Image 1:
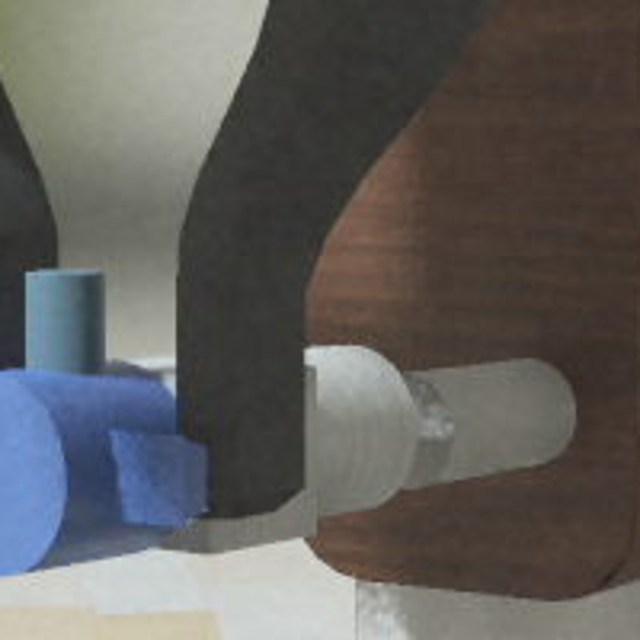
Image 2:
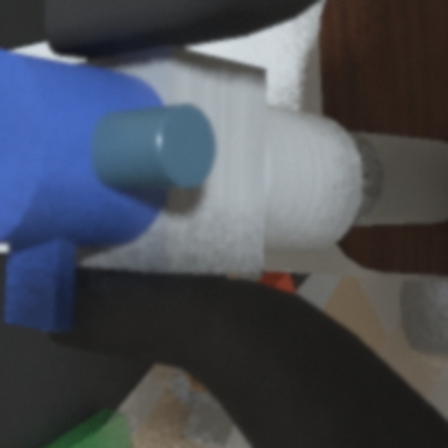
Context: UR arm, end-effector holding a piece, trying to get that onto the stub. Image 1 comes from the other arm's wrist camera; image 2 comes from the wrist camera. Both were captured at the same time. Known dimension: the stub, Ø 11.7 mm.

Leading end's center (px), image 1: (354, 427)
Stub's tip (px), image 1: (405, 431)
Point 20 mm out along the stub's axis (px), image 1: (283, 451)
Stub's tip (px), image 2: (344, 178)
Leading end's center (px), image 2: (307, 184)
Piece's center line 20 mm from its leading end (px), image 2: (192, 169)
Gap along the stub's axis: 10.0 mm
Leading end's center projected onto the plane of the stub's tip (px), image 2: (353, 185)
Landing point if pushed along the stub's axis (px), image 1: (412, 418)

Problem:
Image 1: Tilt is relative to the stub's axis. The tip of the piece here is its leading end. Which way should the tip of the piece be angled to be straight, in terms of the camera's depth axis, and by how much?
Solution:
Away from the camera, 3°

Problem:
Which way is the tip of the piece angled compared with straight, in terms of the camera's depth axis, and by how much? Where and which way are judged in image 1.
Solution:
Toward the camera, 3°

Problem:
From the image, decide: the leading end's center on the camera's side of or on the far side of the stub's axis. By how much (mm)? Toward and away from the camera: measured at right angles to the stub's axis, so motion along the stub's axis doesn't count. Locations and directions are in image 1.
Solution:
1.1 mm to the camera's side

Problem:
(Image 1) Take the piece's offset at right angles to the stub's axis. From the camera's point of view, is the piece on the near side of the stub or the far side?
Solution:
The near side.

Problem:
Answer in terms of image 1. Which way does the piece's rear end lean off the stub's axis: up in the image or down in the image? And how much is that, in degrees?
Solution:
1° up
